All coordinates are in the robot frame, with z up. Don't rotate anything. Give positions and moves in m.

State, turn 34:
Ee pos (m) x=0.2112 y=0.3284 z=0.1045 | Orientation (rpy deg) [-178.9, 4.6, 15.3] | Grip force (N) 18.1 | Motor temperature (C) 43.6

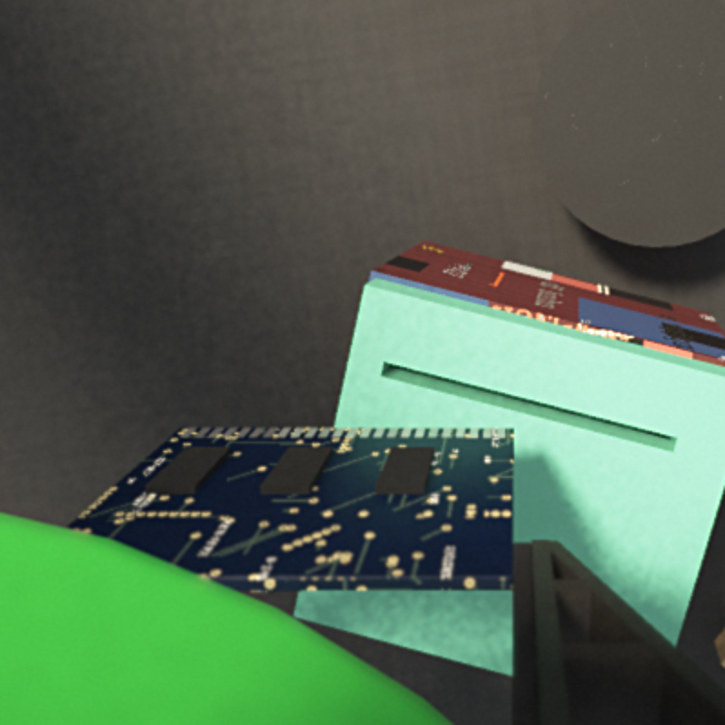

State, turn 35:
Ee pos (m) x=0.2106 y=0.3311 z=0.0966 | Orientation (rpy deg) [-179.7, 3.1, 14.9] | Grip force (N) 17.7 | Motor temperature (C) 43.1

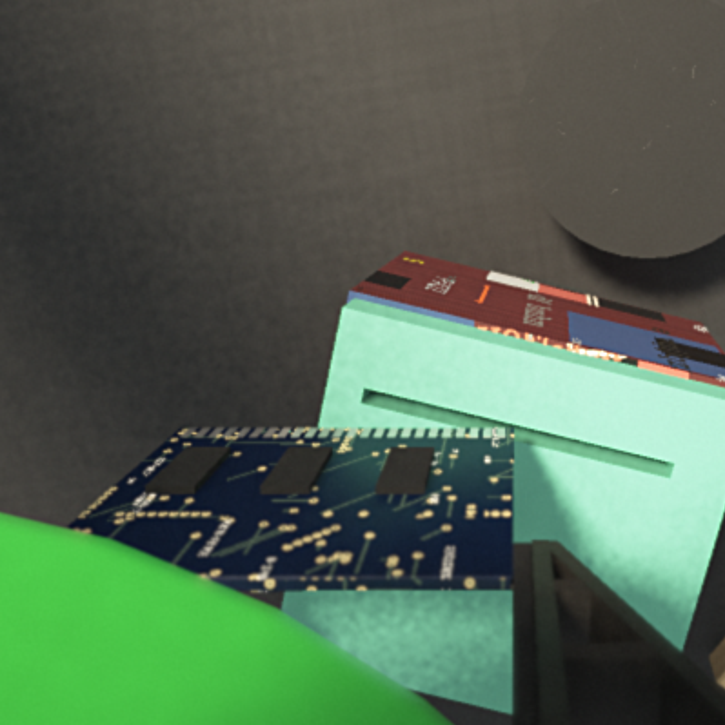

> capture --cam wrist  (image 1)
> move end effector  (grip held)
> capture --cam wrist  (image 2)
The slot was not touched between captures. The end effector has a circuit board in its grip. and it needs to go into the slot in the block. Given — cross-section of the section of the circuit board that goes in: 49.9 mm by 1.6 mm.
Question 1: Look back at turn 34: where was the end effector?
x=0.2112 y=0.3284 z=0.1045
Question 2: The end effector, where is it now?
x=0.2106 y=0.3311 z=0.0966
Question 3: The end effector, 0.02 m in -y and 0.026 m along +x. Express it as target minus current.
x=0.0260 y=-0.0200 z=0.0000
